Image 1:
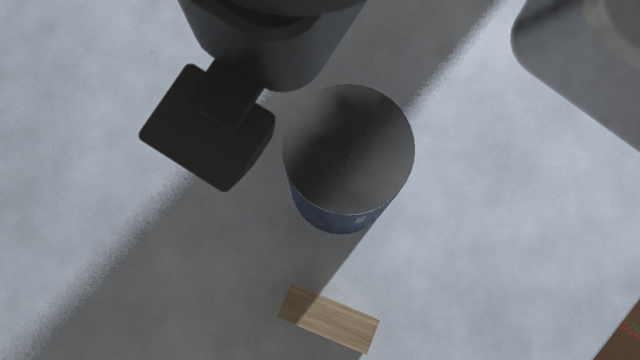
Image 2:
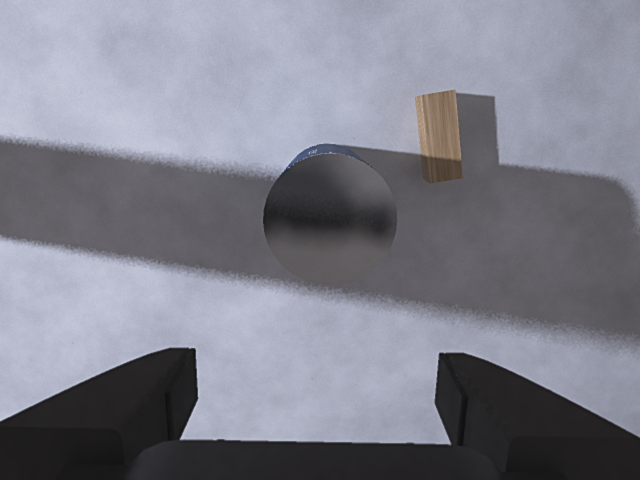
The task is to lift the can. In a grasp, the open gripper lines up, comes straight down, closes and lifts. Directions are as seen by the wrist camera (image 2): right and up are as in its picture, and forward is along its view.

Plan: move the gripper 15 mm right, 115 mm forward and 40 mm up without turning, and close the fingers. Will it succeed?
No.
